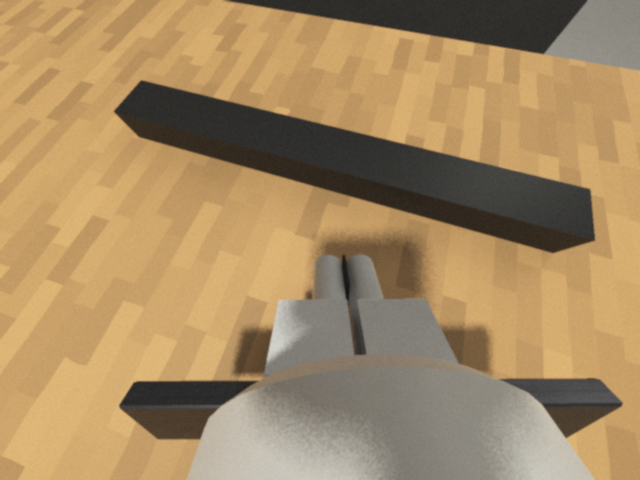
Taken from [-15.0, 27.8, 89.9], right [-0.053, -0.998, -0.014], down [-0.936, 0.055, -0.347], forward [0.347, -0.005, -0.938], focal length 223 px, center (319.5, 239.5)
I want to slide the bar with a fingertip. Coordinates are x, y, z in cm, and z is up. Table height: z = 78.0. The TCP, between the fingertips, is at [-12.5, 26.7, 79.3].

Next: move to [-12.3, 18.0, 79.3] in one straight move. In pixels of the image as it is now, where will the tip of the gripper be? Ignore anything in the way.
[519, 254]

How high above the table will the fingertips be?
1.3 cm

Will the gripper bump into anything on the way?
No
